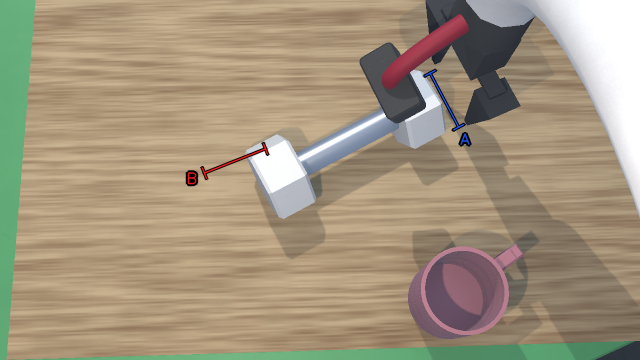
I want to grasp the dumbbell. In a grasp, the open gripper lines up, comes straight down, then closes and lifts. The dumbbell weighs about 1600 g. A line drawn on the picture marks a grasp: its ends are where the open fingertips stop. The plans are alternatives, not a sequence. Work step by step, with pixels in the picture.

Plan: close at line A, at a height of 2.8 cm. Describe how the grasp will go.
Open fingertips: [430, 73] and [458, 127]
Way in: clear.
Between the pads: nothing. They close 1.0 cm to the side of it.
Answer: The fingers miss it, and close on air.

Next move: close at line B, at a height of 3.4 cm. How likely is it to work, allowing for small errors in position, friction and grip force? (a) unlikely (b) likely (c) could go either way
Open fingertips: [204, 173] and [265, 148]
Way in: a finger hits the dumbbell at [271, 143].
Answer: a
